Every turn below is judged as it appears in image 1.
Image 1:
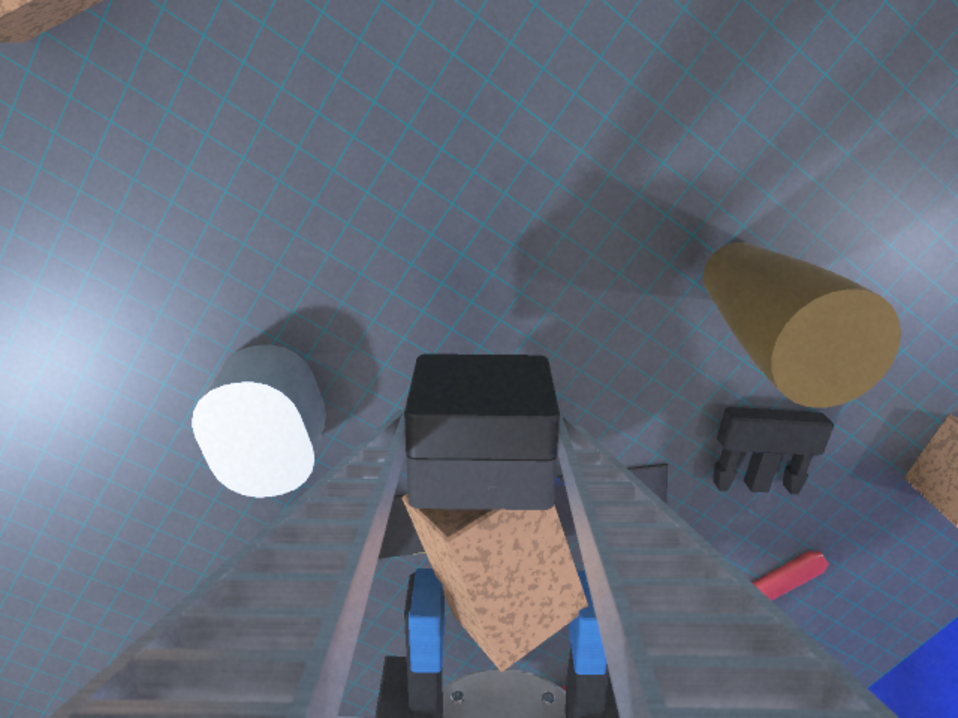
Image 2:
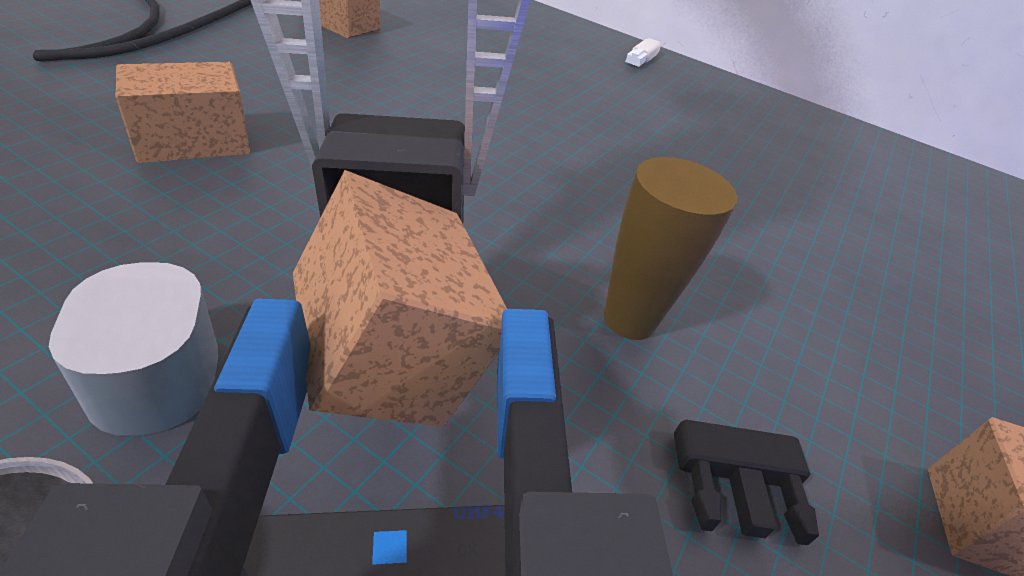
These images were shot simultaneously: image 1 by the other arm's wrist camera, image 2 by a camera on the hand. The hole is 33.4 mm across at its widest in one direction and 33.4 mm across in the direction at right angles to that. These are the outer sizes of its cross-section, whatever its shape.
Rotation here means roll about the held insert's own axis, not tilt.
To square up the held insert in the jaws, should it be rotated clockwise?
yes
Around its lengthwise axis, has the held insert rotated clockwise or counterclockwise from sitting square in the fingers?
counterclockwise
